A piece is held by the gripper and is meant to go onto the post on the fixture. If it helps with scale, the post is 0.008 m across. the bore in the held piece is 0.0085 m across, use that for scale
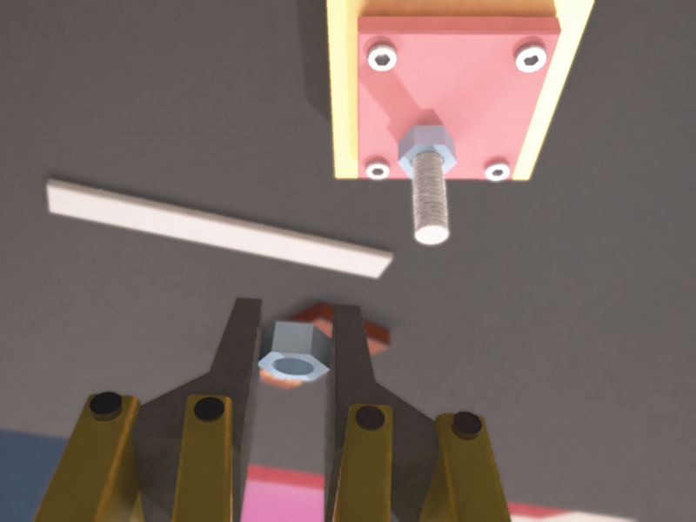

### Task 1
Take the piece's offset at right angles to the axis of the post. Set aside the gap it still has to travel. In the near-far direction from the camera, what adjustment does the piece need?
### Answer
Move it farther from the camera.
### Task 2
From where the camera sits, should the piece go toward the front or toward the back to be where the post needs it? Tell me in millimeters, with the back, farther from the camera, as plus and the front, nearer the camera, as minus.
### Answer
+3 mm
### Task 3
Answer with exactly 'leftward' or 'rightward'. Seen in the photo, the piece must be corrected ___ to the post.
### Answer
rightward
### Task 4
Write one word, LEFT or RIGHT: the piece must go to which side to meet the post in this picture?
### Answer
RIGHT
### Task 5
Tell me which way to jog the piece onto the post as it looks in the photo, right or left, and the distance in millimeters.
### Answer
Right, 29 millimeters
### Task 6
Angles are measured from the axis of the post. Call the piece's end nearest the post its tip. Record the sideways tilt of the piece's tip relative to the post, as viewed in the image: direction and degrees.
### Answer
Right, 3°
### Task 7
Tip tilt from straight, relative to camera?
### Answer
2° away from the camera.
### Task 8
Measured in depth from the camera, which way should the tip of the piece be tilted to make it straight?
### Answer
Toward the camera
